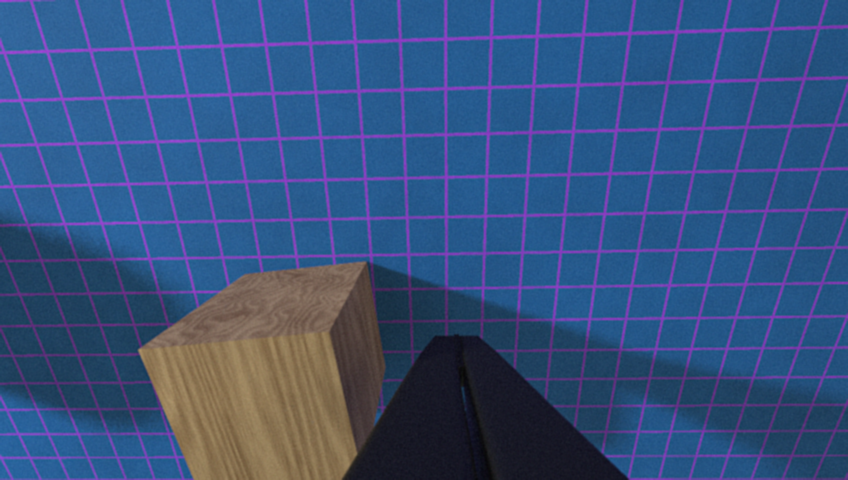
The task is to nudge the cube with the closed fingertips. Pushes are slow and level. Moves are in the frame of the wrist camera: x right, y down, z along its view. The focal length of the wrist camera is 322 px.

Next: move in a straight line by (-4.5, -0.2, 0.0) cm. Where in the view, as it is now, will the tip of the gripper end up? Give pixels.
(338, 338)

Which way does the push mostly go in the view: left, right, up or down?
left

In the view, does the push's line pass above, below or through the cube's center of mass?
Above it

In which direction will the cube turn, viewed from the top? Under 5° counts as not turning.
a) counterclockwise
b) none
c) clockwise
a

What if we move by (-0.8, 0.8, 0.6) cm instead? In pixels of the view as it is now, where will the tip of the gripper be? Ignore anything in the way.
(434, 357)

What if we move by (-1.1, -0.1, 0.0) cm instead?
(428, 339)

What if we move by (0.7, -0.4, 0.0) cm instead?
(474, 332)

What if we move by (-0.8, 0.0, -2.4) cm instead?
(438, 368)

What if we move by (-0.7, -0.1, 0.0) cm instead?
(436, 341)
